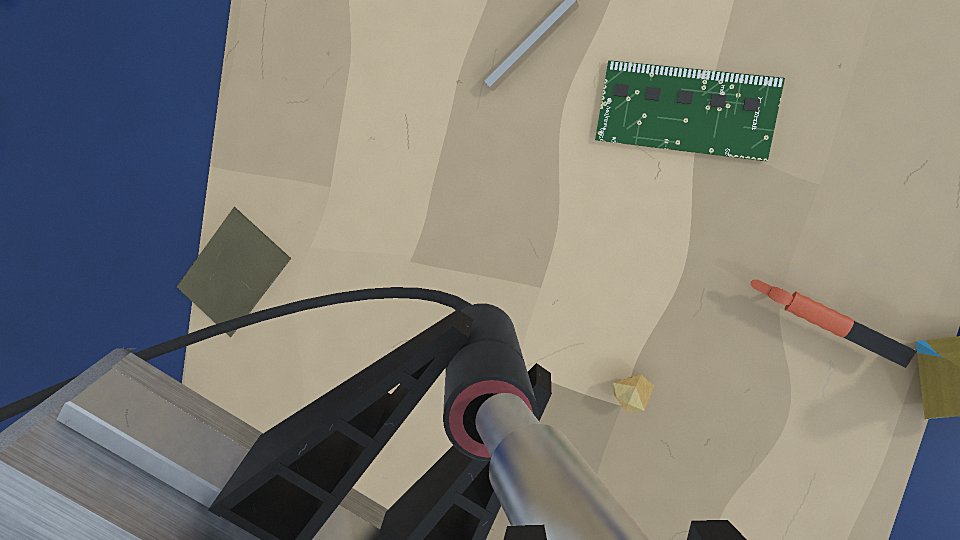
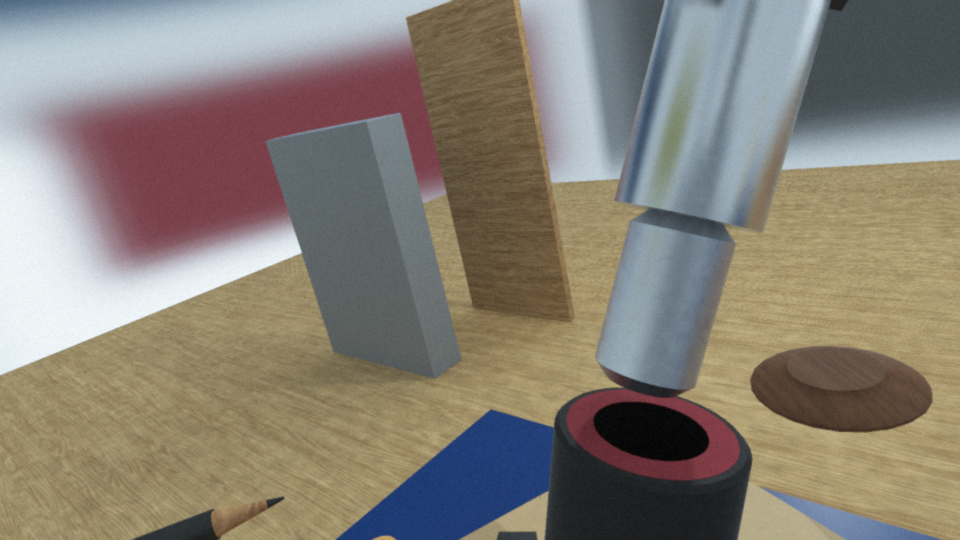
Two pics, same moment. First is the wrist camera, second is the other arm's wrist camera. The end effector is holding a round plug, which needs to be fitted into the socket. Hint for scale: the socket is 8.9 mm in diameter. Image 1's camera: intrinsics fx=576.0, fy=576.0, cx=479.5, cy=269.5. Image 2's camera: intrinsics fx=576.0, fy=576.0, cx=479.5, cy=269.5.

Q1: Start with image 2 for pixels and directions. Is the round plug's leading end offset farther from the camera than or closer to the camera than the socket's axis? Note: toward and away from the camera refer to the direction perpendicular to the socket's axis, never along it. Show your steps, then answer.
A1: Image 2: tip at (640, 383), socket at (649, 429)
Image 1: tip at (499, 414), socket at (491, 419)
Let g be the gap along the axis, d the offset away from image 2's camera, and s the offset to the right in image 2
s ≈ -1.2 mm
In image 2 it looks 3.4 mm out along the axis: 0.88 g + 0.48 d + 0.01 s = 3.4
In image 1 it looks 1.4 mm across the axis (right is positive): 0.89 d + 0.46 s = 1.4
Solving: g = 2.7 mm, d = 2.2 mm
Answer: farther
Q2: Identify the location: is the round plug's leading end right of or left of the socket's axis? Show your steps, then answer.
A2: Tip at (640, 383), socket at (649, 429)
Gap along the axis ≈ 2.7 mm
Pushed straight in, it lands at (636, 413)
Its miss has a component of 15.0 px left
Scale that way ≈ 12.9 px/mm
Offset = 15.0 / 12.9 = 1.2 mm
Answer: left
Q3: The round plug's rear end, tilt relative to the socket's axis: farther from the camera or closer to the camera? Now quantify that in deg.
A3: 11° farther
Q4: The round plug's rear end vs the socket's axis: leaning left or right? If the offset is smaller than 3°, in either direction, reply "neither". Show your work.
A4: Tip at (640, 383)
20 mm back along its center line: (706, 141)
If it were straight, that would be at (671, 134)
The difference has a component of 36.0 px right
At about 14.05 px/mm, that's 36.0 / 14.05 = 2.6 mm
Its rear end leans asin(2.6 / 20) = 7° that way, so its tip points left
Answer: right
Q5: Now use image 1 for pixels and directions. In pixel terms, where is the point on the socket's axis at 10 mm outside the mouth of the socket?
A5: (495, 453)
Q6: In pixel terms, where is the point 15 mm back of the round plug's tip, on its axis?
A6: (534, 469)
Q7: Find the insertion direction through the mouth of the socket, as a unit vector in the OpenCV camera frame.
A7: [-0.04, -0.22, 0.97]
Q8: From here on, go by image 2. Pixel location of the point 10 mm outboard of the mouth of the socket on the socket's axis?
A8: (665, 310)
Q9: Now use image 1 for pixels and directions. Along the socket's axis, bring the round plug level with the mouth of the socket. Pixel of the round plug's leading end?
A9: (498, 406)
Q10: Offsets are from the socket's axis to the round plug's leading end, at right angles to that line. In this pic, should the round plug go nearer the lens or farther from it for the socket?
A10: Farther
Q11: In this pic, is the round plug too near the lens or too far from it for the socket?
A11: Too near
